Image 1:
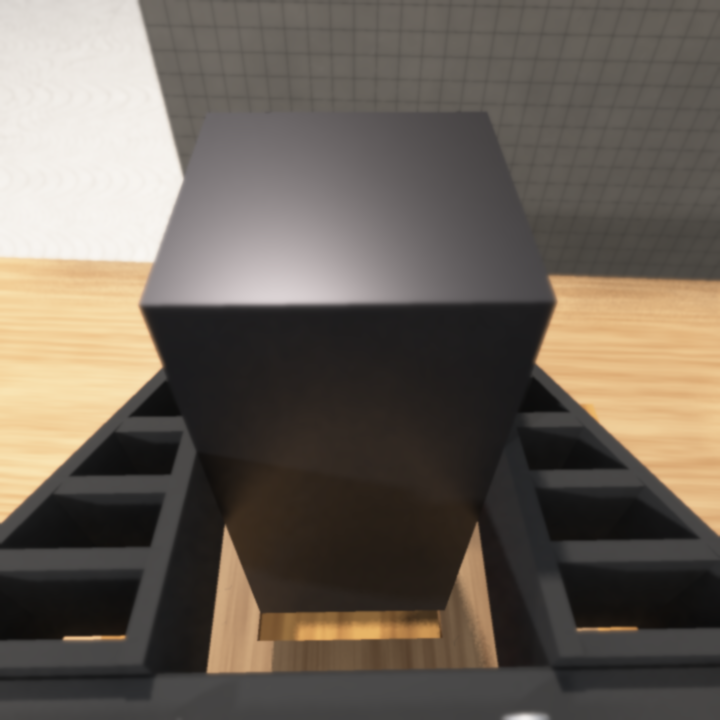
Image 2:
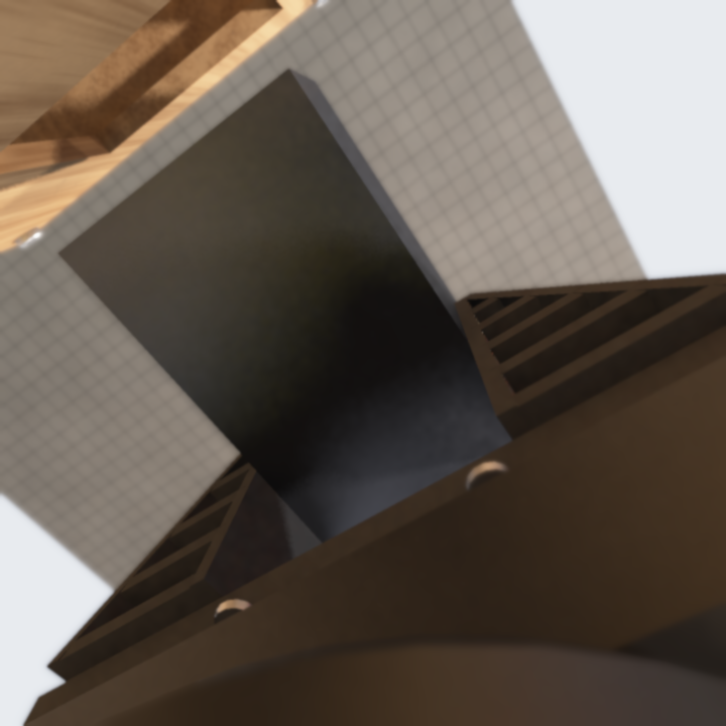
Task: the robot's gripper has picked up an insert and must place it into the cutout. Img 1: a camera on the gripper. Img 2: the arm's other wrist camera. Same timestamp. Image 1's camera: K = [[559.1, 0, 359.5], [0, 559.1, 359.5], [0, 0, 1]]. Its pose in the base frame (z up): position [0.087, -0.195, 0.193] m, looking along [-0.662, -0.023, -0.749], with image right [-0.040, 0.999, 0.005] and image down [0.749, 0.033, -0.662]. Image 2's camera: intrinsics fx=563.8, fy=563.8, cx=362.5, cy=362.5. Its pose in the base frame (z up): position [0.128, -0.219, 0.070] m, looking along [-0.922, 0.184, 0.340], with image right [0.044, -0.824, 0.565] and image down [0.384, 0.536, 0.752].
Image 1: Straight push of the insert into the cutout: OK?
Yes. It's lined up and straight, so slide it straight in.
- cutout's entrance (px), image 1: [349, 549]
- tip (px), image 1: [352, 524]
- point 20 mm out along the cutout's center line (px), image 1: [348, 515]
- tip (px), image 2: [205, 154]
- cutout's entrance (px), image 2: [153, 79]
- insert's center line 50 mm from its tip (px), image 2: [372, 376]
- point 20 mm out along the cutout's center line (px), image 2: [234, 188]
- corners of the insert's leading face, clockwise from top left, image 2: [57, 253], [288, 67], [315, 81], [155, 206]
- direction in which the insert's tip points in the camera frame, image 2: [-0.56, -0.75, -0.34]
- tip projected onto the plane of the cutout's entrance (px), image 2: [151, 82]
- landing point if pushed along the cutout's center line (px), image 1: [352, 546]
